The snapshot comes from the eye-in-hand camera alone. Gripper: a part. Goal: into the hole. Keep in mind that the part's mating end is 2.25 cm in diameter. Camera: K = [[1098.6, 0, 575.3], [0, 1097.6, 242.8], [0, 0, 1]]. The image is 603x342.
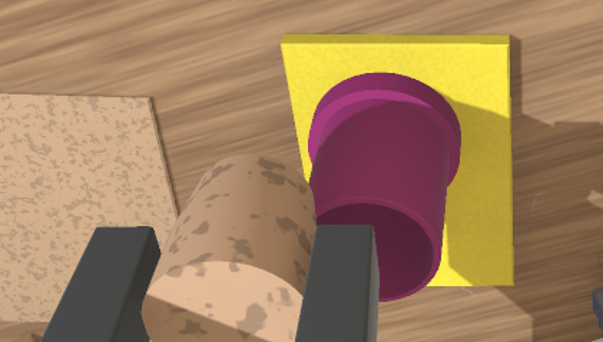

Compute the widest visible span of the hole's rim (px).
132 px
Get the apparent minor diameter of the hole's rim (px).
94 px
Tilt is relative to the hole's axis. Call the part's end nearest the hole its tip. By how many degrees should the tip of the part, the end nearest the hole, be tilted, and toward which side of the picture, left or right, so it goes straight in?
2.1° to the right
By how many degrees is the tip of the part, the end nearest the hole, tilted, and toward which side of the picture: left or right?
2.1° to the left
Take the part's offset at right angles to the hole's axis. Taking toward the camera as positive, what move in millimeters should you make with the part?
-11.2 mm
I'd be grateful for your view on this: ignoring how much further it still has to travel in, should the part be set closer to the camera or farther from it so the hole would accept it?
farther
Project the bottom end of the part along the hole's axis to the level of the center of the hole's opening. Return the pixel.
[262, 180]
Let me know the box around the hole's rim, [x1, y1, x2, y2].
[302, 203, 433, 298]
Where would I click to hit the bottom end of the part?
[257, 198]
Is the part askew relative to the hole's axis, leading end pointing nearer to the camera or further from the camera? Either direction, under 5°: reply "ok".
ok
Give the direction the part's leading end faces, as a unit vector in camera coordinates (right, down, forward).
[-0.07, -0.67, 0.74]
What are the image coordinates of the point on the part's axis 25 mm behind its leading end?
[232, 308]
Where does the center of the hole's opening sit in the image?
[368, 253]
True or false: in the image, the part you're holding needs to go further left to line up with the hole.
False
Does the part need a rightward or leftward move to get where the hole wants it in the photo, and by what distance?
Rightward, 19.6 mm
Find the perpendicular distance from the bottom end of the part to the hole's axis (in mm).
22.6 mm
